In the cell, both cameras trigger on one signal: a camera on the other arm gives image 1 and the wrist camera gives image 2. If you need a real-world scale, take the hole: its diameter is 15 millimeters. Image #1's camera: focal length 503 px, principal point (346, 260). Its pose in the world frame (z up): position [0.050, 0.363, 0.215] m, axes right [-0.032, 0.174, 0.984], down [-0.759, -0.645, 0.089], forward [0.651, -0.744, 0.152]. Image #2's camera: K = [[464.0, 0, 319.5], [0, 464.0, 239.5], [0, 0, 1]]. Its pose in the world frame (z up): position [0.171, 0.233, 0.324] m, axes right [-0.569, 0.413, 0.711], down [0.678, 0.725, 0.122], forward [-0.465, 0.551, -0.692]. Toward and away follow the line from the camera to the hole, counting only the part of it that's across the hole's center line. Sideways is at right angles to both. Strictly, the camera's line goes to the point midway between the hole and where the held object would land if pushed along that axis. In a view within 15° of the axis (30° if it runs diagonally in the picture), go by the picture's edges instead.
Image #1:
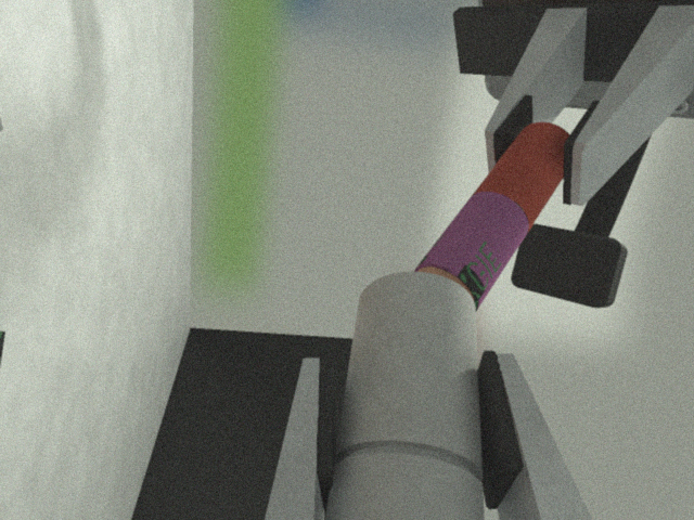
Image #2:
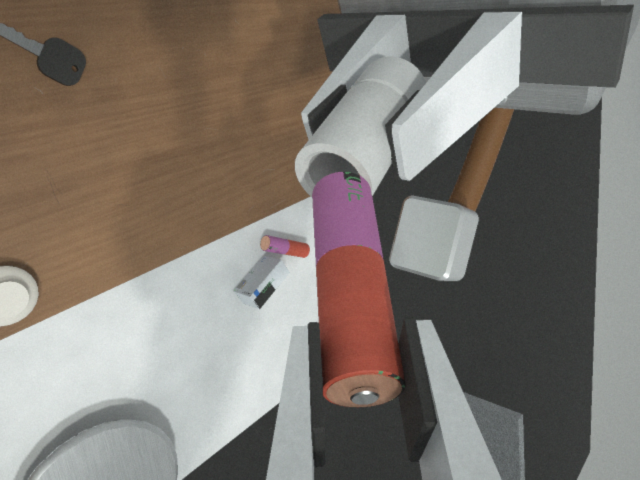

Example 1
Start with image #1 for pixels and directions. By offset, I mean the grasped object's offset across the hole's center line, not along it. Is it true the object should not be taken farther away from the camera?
Yes
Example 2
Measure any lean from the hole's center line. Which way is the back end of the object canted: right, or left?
It's canted right.
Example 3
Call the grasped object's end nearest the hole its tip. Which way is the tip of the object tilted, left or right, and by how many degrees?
Left, 28 degrees
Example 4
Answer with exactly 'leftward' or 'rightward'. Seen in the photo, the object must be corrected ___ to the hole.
leftward
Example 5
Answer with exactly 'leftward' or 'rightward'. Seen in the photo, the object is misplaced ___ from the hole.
rightward
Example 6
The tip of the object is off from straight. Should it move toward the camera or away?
toward
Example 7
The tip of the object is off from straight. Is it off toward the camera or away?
away
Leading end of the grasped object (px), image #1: (444, 291)
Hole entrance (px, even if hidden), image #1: (415, 309)
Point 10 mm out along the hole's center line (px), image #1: (418, 270)
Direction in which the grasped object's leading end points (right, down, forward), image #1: [-0.58, 0.67, -0.46]
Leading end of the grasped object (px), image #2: (341, 193)
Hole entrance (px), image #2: (332, 179)
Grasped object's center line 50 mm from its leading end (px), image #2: (364, 391)
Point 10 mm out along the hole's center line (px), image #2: (315, 204)
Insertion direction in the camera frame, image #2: [0.44, -0.69, 0.58]
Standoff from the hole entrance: 5.5 mm
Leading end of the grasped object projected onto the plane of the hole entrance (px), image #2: (350, 179)
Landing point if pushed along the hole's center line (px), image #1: (443, 314)
